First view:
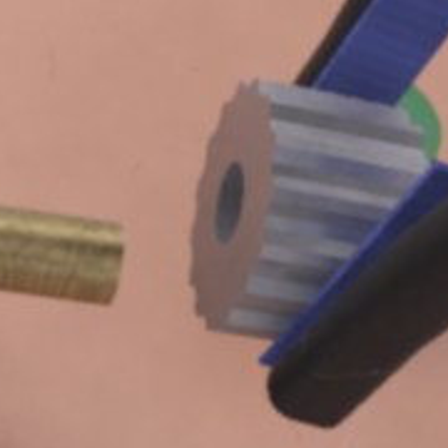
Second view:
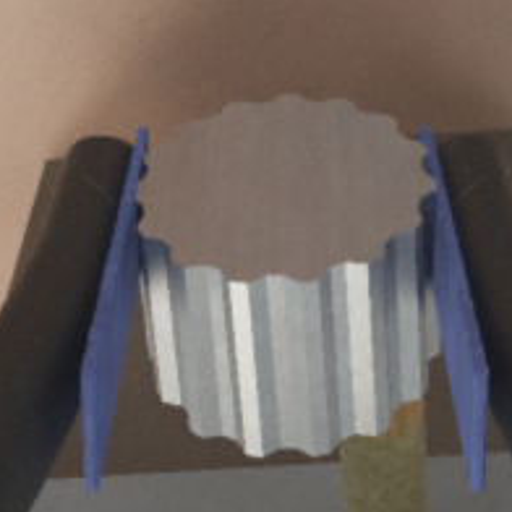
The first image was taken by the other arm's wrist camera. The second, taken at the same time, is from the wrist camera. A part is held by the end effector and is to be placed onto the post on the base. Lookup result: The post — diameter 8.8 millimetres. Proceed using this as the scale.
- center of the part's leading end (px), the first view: (229, 203)
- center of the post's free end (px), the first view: (113, 264)
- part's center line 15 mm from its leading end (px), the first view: (354, 226)
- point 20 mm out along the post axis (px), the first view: (290, 291)
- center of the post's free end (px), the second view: (380, 404)
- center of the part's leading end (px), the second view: (294, 337)
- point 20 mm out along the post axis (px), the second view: (370, 241)
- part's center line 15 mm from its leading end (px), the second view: (284, 204)
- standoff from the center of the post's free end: 12.3 mm
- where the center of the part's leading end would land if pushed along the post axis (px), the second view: (303, 437)
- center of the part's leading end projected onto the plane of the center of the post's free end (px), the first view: (120, 186)

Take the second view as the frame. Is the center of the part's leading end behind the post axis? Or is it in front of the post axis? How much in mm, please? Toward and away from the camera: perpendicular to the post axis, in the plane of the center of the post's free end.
in front, 3.3 mm

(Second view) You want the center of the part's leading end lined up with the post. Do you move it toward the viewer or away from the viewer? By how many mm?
away, 3.3 mm

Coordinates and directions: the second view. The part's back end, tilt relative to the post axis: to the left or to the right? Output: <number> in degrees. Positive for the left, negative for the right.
-1

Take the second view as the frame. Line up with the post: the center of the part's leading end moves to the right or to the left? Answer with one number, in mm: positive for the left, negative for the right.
-7.8

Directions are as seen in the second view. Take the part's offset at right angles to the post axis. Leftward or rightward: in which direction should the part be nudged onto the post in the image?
Rightward

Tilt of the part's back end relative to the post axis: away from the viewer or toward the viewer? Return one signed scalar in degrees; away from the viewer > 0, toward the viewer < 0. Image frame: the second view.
1

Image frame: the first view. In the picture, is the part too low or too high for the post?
It's too high in the picture.

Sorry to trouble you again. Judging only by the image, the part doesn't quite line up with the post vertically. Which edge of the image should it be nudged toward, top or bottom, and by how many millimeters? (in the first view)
Bottom, 8.2 mm
